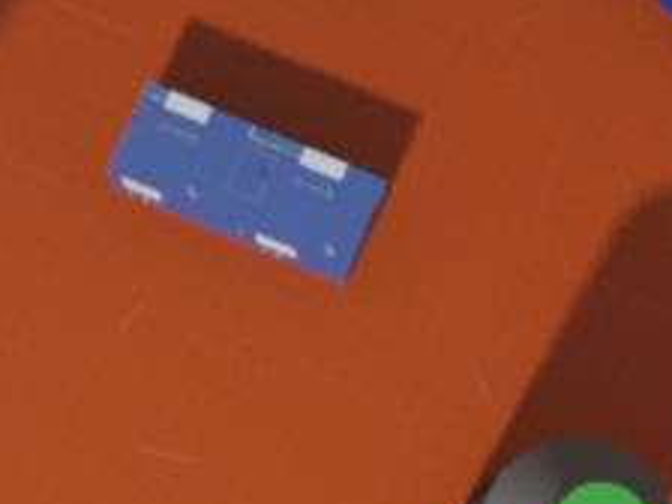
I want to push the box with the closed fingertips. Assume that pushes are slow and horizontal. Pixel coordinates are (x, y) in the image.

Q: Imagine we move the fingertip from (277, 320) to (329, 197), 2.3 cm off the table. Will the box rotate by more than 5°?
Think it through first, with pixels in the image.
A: In the image, it goes mostly up.
The center of mass is at (247, 185). Projected to the push's height, it's at (246, 181).
The push's line passes right of the center of mass.
Pushing up, right of the center of mass, turns it counterclockwise.
Answer: Yes.
